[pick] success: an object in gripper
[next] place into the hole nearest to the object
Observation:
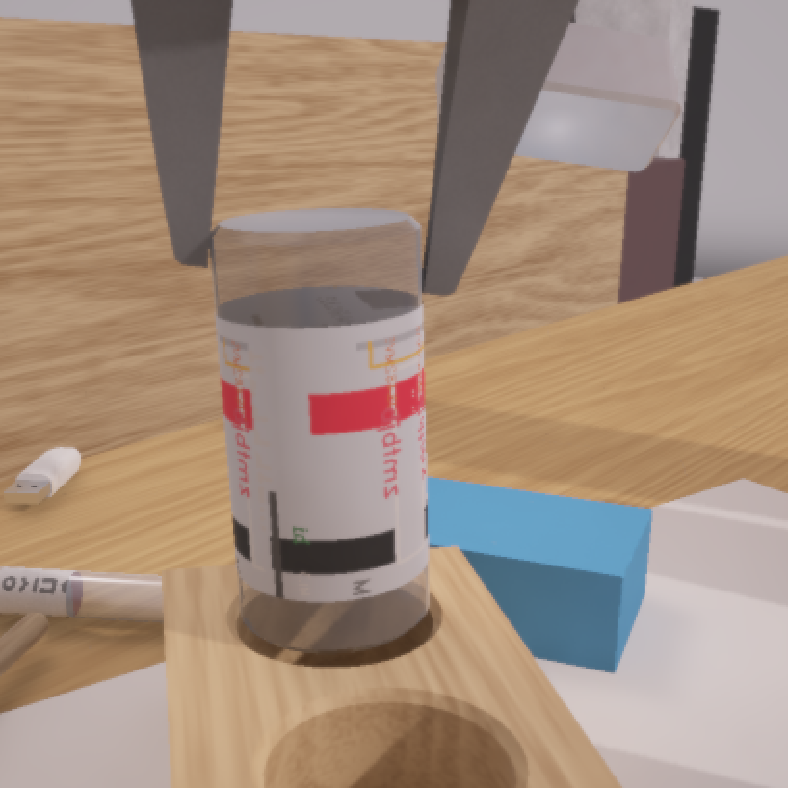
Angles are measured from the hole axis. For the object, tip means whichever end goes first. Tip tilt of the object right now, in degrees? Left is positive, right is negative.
-3°

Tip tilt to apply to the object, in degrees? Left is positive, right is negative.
+3°
